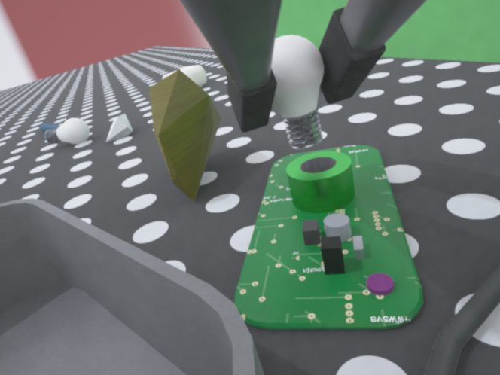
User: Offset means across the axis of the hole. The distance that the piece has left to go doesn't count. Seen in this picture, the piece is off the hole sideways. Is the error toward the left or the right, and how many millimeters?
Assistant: Toward the left, 3 mm
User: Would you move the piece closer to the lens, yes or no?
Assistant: Yes
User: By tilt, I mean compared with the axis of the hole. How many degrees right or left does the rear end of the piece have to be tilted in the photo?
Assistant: 4° right.
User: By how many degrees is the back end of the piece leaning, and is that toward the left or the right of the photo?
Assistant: 4°, toward the left.
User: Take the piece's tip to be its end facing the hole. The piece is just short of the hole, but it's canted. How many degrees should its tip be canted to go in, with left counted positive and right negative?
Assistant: +4°
